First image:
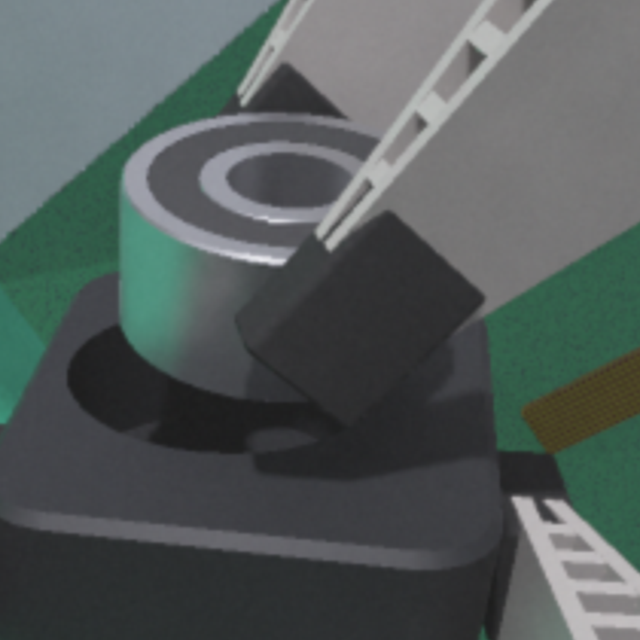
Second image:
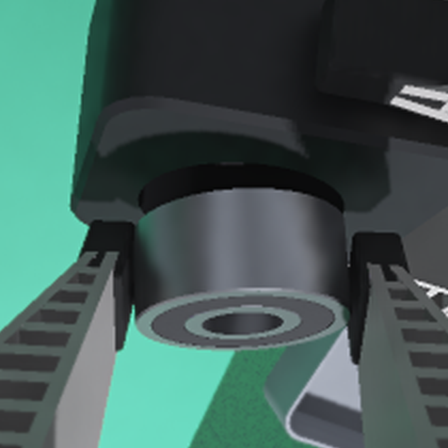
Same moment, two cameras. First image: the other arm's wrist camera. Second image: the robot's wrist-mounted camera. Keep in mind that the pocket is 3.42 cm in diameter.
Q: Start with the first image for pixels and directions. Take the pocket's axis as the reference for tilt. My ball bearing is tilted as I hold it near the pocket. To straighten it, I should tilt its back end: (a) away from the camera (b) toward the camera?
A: a
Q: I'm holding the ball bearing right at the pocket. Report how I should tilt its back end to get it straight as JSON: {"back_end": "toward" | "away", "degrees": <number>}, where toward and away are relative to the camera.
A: {"back_end": "away", "degrees": 5}
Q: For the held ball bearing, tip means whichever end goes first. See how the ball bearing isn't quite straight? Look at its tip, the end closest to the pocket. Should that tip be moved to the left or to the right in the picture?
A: Right
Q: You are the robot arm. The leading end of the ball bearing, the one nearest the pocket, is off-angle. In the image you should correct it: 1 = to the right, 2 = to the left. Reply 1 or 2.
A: 1
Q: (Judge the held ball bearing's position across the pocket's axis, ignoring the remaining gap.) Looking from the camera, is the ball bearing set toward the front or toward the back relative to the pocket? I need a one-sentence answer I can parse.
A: It is set toward the back.
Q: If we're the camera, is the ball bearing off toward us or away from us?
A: away from us
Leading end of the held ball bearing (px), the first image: (275, 313)
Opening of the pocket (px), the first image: (222, 372)
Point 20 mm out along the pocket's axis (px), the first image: (231, 193)
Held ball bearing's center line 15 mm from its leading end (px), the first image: (290, 180)
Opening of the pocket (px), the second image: (239, 207)
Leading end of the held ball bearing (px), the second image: (238, 233)
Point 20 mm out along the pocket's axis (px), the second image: (233, 323)
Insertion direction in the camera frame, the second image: [0.08, -0.97, 0.24]
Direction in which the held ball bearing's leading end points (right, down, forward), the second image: [-0.02, -0.97, 0.26]
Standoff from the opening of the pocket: 6.7 mm
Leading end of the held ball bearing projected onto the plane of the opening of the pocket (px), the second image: (240, 194)
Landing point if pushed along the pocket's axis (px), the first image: (271, 370)
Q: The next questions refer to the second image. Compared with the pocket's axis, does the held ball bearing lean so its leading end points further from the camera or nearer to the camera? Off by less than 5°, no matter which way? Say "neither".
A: neither
